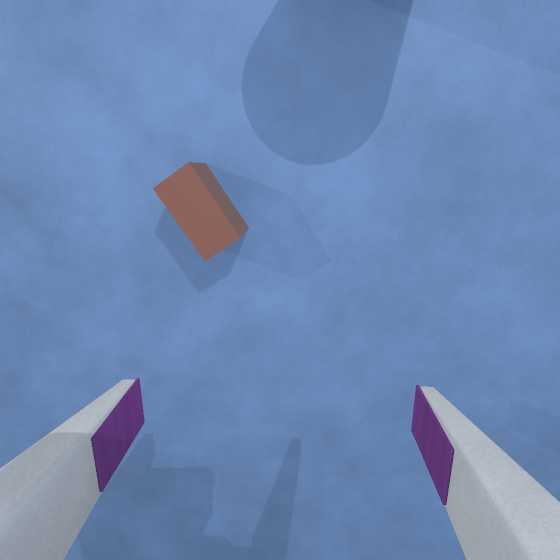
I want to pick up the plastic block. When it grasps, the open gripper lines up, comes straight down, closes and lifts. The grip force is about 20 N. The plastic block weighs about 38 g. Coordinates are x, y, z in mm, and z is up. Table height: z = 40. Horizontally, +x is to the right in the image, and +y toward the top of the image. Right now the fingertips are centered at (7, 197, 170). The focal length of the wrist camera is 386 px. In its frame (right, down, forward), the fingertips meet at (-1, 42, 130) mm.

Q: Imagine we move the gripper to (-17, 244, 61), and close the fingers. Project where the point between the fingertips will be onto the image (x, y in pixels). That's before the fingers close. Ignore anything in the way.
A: (244, 220)

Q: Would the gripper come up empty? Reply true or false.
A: false

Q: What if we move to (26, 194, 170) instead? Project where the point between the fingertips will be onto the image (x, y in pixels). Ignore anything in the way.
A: (333, 413)

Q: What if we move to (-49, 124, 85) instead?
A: (192, 424)
